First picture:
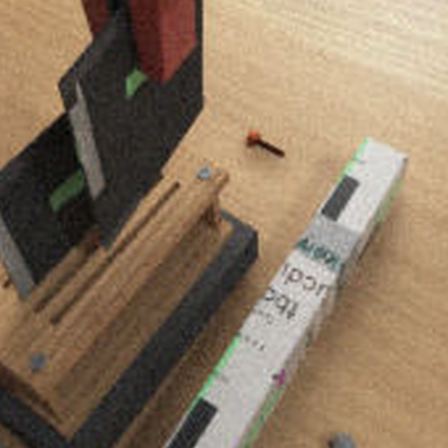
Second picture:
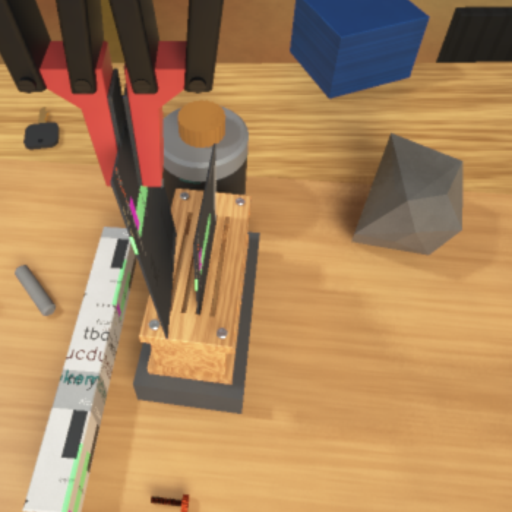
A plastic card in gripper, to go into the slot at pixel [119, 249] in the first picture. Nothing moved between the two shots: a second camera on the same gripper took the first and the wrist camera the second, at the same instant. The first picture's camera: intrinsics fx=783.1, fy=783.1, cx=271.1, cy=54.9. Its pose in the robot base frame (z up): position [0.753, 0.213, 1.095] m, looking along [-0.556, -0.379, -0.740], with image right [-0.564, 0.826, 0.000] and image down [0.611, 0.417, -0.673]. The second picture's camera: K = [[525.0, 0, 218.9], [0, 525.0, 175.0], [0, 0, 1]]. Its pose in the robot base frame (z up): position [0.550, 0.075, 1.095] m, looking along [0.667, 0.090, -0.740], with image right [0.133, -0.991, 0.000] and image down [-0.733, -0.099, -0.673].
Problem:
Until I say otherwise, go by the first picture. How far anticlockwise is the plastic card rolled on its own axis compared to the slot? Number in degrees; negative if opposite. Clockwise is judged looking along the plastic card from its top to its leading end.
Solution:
8

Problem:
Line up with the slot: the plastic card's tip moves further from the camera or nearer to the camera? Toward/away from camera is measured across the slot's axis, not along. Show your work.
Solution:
The first picture: leading end at [157, 175], slot at [119, 249]
The second picture: leading end at [171, 281], slot at [180, 258]
Let g be the gap along the axis, d the offset away from the first picture's camera, and s the offset to the right in the first picture
s ≈ 15.9 mm
In the first picture it looks 16.9 mm out along the axis: 0.5 g + 0.86 d - 0.06 s = 16.9
In the second picture it looks -9.6 mm out along the axis: 0.55 g - 0.66 d - 0.5 s = -9.6
Solving: g = 12.9 mm, d = 13.3 mm
=> nearer

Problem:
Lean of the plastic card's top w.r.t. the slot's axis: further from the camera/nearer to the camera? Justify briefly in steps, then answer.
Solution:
Leading end at [157, 175]
50 mm back along its center line: [146, 83]
If it were straight, that would be at [135, 64]
The difference has a component of 20.1 px nearer to the camera
At about 2.99 px/mm, that's 20.1 / 2.99 = 6.7 mm
Its top leans asin(6.7 / 50) = 8° that way, so its leading end points further from the camera
=> nearer
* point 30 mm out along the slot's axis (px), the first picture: [102, 194]
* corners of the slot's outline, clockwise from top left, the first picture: [175, 181], [181, 185], [54, 326], [48, 321]
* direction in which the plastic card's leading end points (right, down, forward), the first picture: [-0.07, 0.58, 0.81]
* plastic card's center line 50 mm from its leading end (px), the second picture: [147, 201]
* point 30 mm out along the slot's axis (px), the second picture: [176, 219]
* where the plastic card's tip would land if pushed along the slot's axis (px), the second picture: [173, 296]
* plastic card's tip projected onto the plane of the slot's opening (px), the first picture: [161, 198]
